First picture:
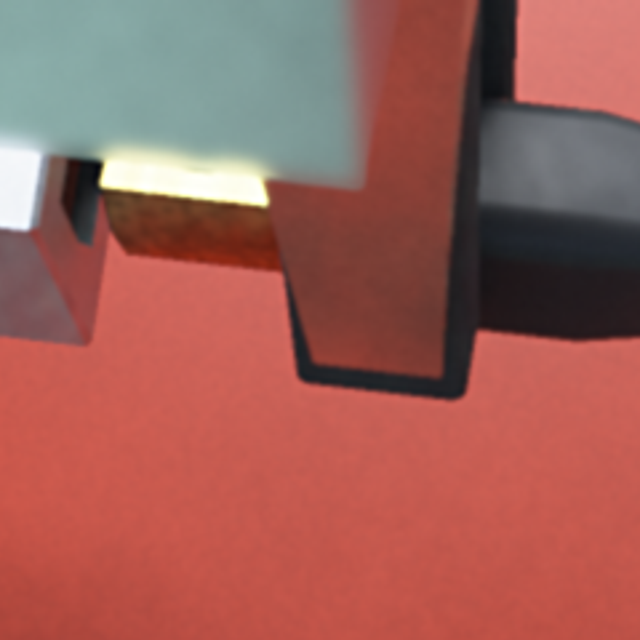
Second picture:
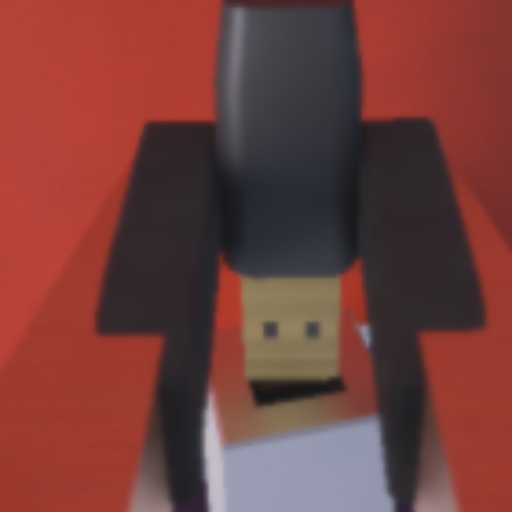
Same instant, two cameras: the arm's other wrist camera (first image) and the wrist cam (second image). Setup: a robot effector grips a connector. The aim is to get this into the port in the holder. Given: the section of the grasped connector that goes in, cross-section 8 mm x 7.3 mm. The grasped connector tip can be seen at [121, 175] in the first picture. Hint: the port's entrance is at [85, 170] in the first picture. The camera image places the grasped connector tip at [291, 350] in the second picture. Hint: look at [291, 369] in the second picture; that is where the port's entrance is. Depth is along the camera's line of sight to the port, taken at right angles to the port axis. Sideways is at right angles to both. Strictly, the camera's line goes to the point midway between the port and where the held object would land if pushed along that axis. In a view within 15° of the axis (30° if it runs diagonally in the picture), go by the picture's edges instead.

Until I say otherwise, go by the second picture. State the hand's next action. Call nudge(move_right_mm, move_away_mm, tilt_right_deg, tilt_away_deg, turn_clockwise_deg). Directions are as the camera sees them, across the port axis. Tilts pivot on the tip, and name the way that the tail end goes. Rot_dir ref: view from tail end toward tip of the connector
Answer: nudge(0.0, -0.1, 0, 0, -13)
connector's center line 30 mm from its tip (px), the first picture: [612, 231]
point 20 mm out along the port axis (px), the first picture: [411, 207]
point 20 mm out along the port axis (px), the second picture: [289, 185]
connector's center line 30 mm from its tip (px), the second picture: [287, 45]
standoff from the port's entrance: 2 mm
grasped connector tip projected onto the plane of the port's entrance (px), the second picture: [291, 368]
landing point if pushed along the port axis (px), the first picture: [86, 171]
